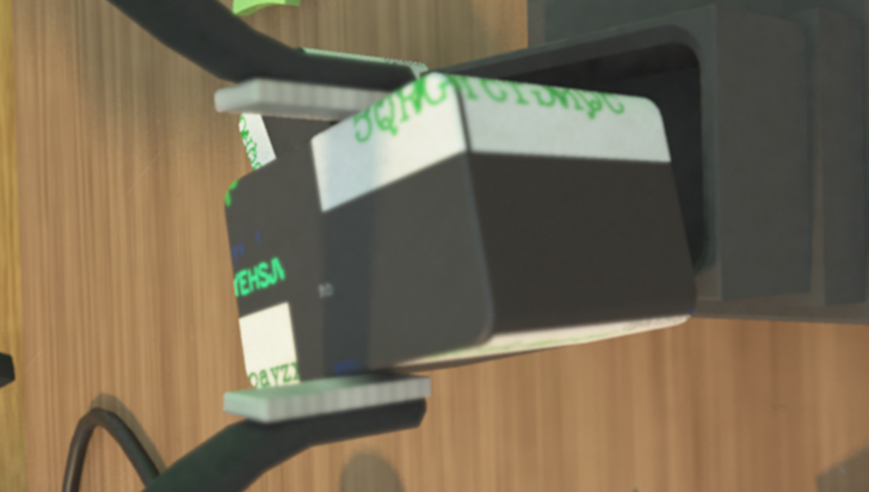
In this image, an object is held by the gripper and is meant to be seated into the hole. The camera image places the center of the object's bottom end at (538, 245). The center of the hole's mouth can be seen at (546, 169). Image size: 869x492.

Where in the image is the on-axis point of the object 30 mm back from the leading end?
(375, 250)
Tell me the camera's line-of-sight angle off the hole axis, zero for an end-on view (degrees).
41.2°
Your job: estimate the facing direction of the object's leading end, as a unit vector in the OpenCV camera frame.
[0.78, -0.03, 0.62]
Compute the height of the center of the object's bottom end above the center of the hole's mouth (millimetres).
5 mm
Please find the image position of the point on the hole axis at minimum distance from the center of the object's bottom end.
(523, 168)
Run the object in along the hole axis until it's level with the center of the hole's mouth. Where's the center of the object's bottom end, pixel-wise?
(561, 245)
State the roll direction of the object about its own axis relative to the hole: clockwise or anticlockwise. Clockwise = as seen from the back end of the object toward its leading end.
Anticlockwise
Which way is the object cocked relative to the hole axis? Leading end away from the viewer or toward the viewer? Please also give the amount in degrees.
0.0°
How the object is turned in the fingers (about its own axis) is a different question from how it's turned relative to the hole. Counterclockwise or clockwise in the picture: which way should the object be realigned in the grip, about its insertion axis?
clockwise
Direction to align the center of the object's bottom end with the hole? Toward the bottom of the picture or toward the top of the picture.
Up
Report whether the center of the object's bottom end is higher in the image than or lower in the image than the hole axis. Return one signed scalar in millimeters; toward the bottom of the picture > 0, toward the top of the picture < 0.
+11
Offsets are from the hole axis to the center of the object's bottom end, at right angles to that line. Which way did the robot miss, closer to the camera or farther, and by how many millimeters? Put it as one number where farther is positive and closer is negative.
-3 mm
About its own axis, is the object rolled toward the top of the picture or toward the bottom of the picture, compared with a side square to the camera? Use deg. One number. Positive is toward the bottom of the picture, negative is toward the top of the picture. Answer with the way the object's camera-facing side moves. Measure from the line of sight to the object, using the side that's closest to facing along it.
-11.8
